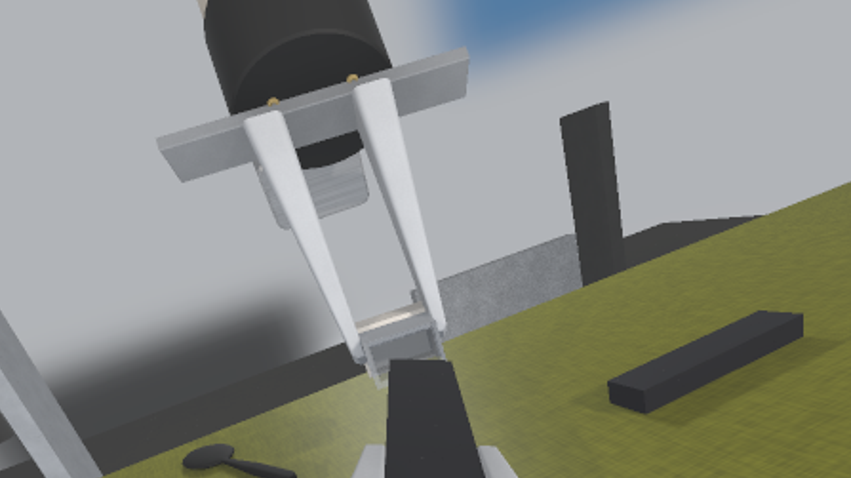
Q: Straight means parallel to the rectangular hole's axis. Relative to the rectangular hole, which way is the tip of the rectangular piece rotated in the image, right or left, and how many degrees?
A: Right, 8 degrees
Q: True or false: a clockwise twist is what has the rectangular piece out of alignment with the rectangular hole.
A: True
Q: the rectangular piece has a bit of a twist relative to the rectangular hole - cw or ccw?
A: cw
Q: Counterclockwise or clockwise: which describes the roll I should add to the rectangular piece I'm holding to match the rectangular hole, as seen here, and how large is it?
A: Counterclockwise, 18°.
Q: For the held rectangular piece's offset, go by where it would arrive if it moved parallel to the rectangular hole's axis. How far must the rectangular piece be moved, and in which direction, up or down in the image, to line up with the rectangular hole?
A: 1 mm up
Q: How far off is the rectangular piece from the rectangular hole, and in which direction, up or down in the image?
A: 1 mm down
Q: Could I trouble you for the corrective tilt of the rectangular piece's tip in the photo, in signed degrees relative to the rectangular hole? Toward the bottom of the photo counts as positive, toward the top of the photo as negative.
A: +2°
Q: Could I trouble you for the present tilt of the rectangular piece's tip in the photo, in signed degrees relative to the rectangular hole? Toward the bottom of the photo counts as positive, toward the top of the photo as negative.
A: -2°
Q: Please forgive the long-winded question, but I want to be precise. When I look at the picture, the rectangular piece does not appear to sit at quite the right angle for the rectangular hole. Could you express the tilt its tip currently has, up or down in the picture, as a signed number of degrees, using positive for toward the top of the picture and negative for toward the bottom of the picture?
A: +2°
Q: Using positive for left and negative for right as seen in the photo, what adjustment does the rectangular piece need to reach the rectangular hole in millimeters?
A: +1 mm
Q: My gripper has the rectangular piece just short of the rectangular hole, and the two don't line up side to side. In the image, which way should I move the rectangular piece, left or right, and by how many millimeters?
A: Left, 1 mm
